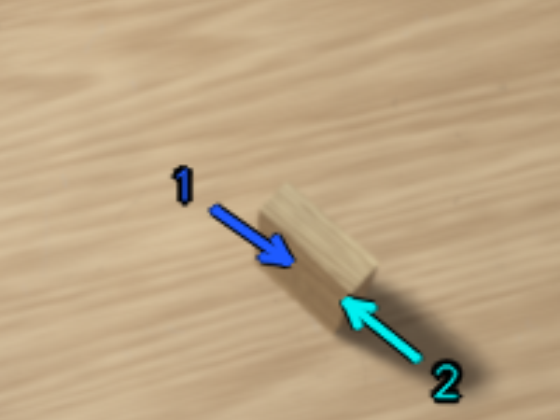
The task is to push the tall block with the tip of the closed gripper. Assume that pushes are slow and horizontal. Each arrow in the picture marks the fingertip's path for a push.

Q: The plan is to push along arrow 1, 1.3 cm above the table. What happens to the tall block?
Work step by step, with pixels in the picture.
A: The push goes from [215, 210] to [287, 260].
In the picture, it goes mostly right.
The center of mass is at [312, 262]. Projected to the push's height, it's at [308, 279].
The push's line passes through the center of mass.
Pushing right, through the center of mass, slides it with almost no turn.
Answer: It slides along with almost no turn.
